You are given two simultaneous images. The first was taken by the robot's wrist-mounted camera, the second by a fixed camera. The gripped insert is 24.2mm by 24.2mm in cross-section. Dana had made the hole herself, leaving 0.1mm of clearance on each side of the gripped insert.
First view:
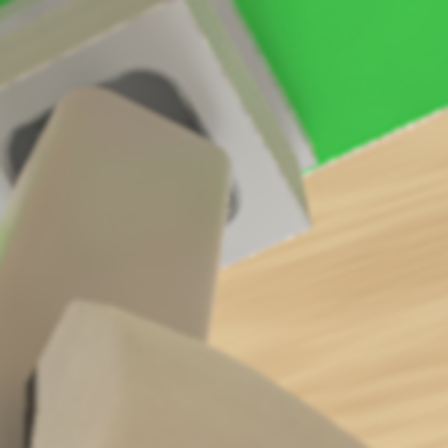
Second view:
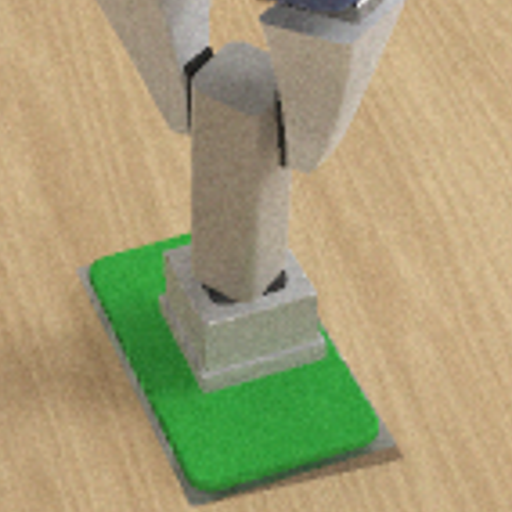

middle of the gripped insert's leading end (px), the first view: (119, 187)
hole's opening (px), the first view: (120, 178)
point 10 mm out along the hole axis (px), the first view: (118, 216)
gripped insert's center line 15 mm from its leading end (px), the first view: (101, 253)
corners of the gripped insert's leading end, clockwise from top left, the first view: (74, 73), (246, 158), (161, 291), (0, 213)
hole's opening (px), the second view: (239, 271)
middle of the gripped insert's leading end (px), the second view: (238, 266)
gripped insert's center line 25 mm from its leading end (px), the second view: (240, 212)
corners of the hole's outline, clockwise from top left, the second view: (189, 257), (260, 237), (290, 285), (216, 306)
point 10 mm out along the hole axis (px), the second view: (238, 247)
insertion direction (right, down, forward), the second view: [0.09, 0.75, 0.66]
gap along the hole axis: 2.3 mm
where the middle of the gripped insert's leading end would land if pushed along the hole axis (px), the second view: (239, 271)
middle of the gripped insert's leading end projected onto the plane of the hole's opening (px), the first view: (120, 178)
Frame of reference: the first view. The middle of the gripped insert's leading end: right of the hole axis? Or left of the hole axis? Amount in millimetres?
0.1 mm left
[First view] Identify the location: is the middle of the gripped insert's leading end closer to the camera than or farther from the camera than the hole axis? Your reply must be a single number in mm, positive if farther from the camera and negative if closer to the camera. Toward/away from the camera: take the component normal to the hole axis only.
0.0
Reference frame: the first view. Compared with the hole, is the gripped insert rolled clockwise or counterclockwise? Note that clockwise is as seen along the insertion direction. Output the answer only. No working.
counterclockwise
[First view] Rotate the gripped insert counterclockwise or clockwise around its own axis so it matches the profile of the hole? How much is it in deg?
35 degrees clockwise
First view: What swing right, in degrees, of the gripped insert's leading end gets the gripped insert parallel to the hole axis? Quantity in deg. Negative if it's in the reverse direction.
-7
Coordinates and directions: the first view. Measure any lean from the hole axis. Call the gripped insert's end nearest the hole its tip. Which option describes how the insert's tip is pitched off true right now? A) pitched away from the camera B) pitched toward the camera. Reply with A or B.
B
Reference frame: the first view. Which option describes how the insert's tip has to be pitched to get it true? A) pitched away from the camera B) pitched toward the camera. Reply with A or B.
A
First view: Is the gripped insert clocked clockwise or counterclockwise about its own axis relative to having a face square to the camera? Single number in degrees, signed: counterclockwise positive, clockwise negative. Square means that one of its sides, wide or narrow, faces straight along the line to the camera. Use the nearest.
-12
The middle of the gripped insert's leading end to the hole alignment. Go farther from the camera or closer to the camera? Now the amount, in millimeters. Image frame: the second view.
0.1 mm farther
